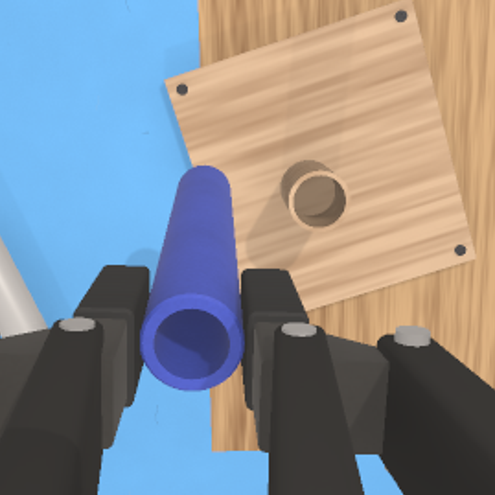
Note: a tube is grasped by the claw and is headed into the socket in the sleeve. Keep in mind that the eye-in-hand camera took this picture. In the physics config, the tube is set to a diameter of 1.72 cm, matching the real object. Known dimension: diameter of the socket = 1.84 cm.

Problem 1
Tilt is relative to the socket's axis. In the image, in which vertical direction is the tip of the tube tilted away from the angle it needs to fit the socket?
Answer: Up

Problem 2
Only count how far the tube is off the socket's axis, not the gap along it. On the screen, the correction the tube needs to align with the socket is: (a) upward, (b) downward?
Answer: (b) downward

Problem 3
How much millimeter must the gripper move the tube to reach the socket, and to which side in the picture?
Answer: 40.0 mm to the right

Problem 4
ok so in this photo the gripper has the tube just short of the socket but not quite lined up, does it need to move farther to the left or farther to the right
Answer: farther to the right

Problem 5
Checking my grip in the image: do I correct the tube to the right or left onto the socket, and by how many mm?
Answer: Right, 40.0 mm
